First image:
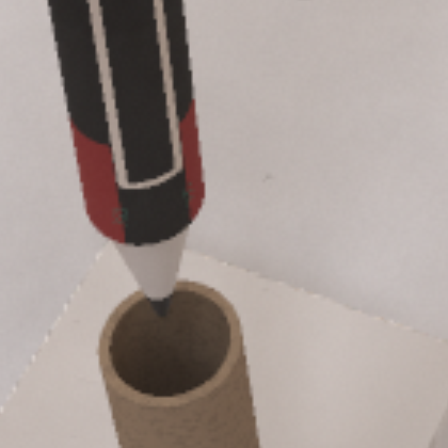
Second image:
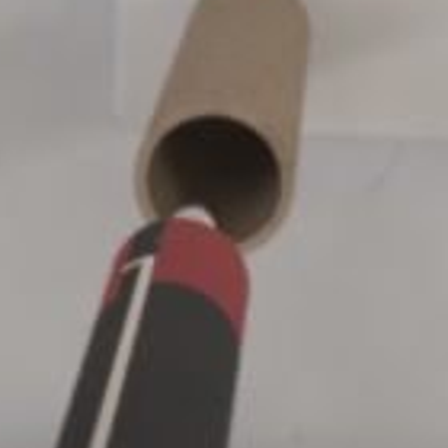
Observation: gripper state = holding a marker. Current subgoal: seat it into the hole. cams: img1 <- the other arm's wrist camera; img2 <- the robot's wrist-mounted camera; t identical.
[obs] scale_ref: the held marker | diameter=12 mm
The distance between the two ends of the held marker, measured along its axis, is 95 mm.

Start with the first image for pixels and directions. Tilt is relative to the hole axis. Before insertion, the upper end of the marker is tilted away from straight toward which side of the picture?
Right

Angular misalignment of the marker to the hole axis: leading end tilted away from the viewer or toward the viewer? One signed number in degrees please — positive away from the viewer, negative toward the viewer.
1.2

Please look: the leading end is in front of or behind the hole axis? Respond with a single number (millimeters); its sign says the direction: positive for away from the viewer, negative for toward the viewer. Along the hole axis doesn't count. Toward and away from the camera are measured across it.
-1.2

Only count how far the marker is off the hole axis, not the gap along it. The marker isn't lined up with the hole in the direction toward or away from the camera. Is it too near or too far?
Too near
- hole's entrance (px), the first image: [170, 341]
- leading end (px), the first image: [162, 312]
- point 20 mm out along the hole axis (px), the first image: [149, 237]
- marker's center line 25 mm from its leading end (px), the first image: [142, 175]
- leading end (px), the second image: [197, 208]
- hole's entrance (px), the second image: [214, 182]
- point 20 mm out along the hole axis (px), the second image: [200, 239]
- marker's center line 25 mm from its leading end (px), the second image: [177, 297]
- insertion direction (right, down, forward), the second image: [0.01, -0.42, 0.91]
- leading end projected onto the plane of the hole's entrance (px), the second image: [202, 187]
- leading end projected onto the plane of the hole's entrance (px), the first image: [170, 352]

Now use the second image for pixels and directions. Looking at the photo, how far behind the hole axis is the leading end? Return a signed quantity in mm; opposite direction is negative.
0.8

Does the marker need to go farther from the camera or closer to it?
Closer to the camera, by 0.8 mm.

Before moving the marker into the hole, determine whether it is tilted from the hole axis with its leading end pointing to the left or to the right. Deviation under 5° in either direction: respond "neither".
neither
